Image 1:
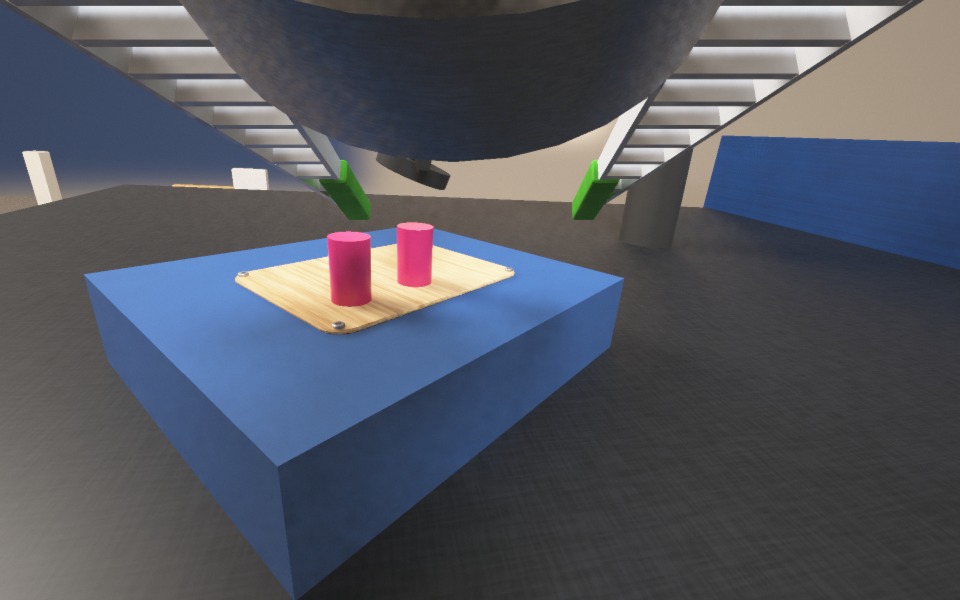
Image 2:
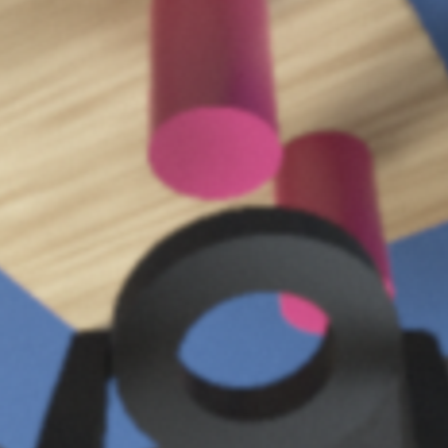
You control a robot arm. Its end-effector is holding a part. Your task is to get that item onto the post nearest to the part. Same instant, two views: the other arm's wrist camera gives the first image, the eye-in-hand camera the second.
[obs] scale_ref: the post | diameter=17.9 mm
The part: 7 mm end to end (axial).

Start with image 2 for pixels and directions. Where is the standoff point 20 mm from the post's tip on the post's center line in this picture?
[218, 276]

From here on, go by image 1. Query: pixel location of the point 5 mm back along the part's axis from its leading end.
[414, 164]

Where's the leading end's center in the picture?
[411, 174]

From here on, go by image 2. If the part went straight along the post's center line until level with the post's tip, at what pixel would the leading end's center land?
[241, 173]

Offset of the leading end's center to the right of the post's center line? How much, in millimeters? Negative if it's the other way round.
+3.5

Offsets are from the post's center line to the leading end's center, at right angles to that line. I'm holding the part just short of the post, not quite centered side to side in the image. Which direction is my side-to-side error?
Rightward.

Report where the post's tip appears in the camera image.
[214, 156]

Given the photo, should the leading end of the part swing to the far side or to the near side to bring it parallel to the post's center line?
near side

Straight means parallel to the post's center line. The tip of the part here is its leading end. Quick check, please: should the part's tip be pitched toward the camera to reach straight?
Yes

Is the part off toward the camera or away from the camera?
away from the camera

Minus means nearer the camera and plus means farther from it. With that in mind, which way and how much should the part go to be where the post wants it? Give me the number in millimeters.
-3.5 mm

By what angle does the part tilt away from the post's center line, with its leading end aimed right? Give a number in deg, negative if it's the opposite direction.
-6

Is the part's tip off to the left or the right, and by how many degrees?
The left, 6°

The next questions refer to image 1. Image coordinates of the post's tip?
[415, 226]

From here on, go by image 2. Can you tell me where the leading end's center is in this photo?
[250, 324]

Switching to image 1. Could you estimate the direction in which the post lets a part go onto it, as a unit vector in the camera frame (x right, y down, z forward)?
[-0.07, 0.93, 0.36]

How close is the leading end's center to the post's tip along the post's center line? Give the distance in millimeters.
25.0 mm

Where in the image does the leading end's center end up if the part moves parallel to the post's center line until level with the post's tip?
[410, 227]
